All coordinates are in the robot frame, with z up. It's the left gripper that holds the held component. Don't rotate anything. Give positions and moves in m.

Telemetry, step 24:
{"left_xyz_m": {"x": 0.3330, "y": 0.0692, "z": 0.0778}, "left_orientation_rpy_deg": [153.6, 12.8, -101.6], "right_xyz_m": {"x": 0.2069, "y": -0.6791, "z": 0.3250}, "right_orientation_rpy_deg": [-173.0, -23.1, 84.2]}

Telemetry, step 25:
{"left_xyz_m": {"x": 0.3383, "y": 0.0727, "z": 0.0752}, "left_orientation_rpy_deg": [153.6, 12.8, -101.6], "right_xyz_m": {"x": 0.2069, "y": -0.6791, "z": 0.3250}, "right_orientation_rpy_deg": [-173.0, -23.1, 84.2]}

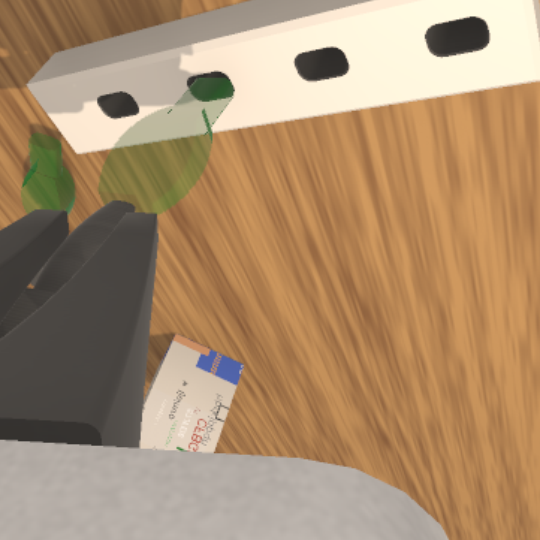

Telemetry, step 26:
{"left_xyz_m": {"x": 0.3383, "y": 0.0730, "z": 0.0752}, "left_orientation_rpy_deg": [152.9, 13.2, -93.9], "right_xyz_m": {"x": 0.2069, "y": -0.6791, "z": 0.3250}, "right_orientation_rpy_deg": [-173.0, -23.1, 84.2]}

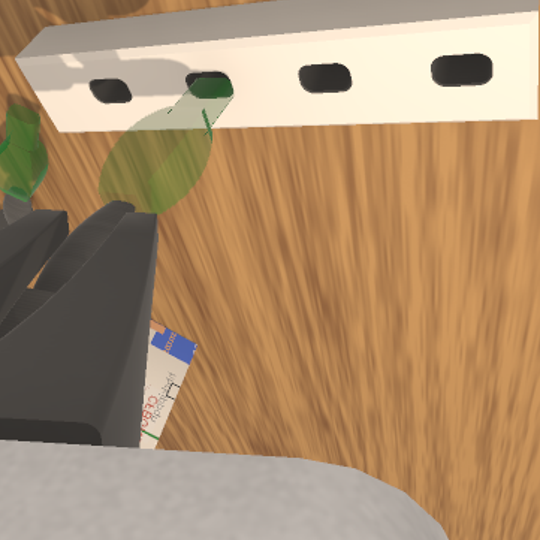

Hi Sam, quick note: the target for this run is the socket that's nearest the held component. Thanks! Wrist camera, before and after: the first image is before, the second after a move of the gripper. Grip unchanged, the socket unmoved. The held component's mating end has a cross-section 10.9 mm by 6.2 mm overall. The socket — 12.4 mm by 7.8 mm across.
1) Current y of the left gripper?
0.0730
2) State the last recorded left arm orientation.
[152.9, 13.2, -93.9]
